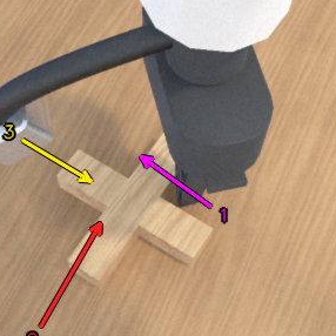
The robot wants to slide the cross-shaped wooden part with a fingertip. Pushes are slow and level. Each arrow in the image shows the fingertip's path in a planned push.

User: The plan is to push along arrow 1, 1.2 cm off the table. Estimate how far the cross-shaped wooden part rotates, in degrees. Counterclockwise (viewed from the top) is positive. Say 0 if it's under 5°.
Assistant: 32
